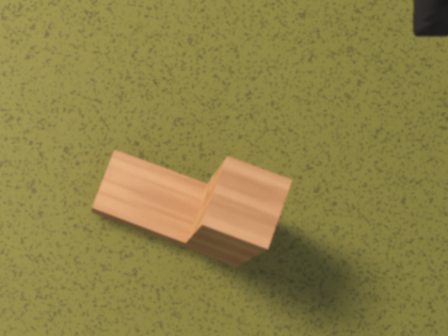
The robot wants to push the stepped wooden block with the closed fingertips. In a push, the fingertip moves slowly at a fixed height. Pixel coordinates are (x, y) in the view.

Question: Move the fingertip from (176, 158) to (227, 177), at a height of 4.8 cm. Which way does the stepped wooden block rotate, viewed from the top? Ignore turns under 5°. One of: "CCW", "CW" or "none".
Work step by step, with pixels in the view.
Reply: In the view, it goes mostly right.
The center of mass is at (210, 211). Projected to the push's height, it's at (217, 202).
The push's line passes above the center of mass.
Pushing right, above the center of mass, turns it clockwise.
Answer: CW
